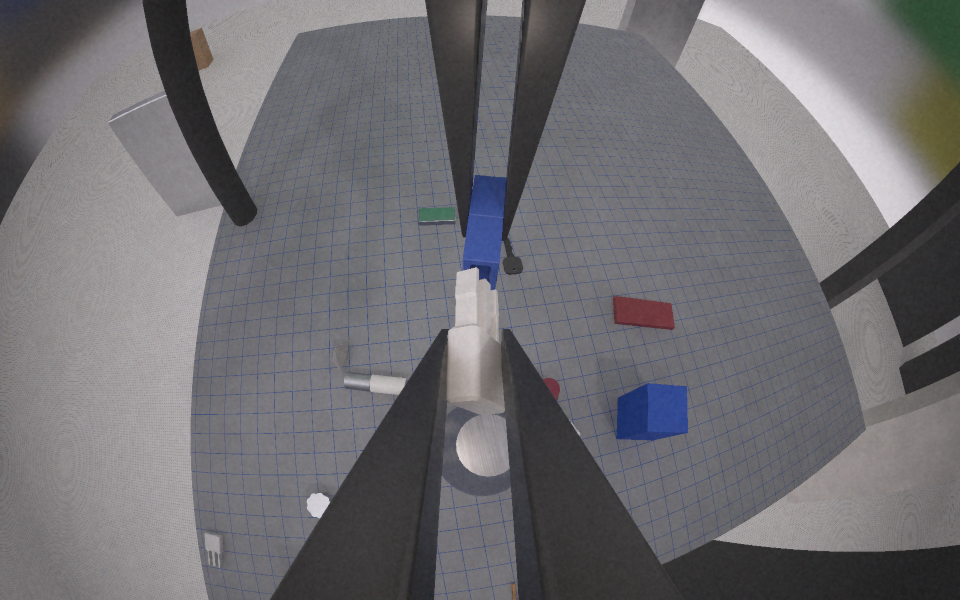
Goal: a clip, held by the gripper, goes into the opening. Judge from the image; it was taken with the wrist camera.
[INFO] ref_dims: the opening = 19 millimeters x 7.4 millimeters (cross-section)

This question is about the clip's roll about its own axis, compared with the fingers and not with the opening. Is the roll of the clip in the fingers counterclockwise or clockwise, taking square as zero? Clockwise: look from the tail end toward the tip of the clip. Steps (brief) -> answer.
Across its tip, its midline runs from [468, 284] to [487, 280]
Square in the fingers, that would run from [467, 282] to [488, 282]
So it's rolled about 25° counterclockwise
Answer: counterclockwise

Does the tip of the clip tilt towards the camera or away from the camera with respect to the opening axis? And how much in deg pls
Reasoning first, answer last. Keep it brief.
Tip at [478, 282]
30 mm back along its center line: [478, 375]
If it were straight, that would be at [468, 375]
The difference has a component of 0.6 px towards the camera
At about 0.9 px/mm, that's 0.6 / 0.9 = 0.7 mm
Its tail end leans asin(0.7 / 30) = 1° that way, so its tip points away from the camera
Answer: away, 1°

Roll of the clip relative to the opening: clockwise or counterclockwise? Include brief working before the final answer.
Across its tip, its midline runs from [468, 284] to [487, 280]
Matched to the opening, that would run from [467, 282] to [488, 282]
So it's rolled about 27° counterclockwise
Answer: counterclockwise

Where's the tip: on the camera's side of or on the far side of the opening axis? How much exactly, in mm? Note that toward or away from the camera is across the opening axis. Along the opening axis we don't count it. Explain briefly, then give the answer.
Tip at [478, 282], opening at [479, 278]
Gap along the axis ≈ 10.5 mm
Pushed straight in, it lands at [481, 254]
Its miss has a component of 24.0 px towards the camera
Scale that way ≈ 1.5 px/mm
Offset = 24.0 / 1.5 = 16.0 mm
Answer: camera's side, 16.0 mm
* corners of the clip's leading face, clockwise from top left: [456, 272], [476, 267], [497, 291], [479, 295]
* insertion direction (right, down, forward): [0.09, -0.89, 0.45]
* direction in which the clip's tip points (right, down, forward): [0.00, -0.89, 0.46]
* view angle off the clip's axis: 60°
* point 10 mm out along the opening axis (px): [477, 303]
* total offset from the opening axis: 15.9 mm
